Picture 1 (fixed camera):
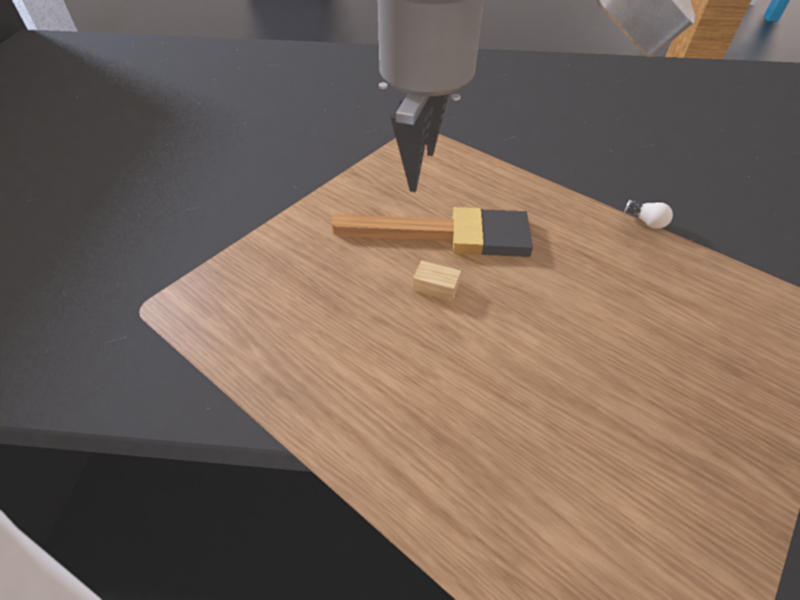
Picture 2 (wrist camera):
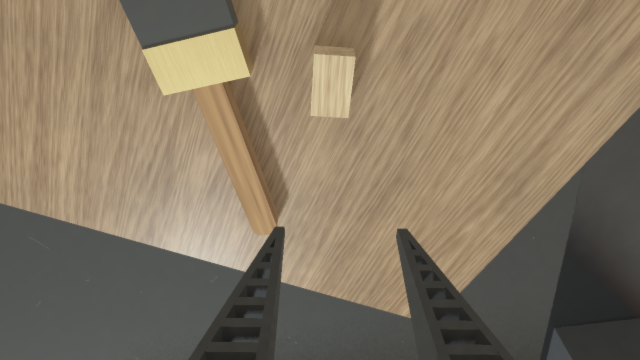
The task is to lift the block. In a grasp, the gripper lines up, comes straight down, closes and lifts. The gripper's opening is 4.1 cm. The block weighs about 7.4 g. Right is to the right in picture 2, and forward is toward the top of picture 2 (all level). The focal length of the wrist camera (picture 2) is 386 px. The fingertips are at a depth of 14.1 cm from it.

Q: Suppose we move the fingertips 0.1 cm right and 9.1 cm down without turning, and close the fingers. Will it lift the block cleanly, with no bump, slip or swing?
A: No.
